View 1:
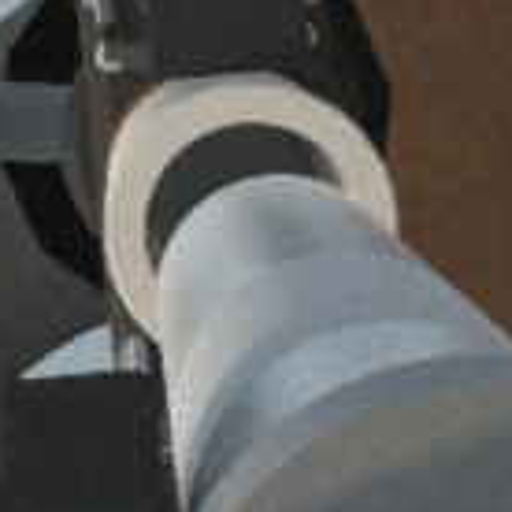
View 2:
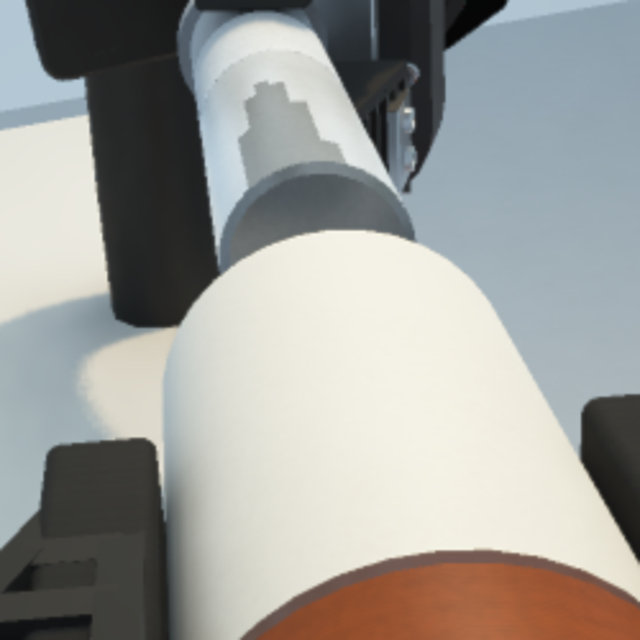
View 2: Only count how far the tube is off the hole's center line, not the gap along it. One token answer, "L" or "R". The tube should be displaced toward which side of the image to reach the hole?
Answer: L
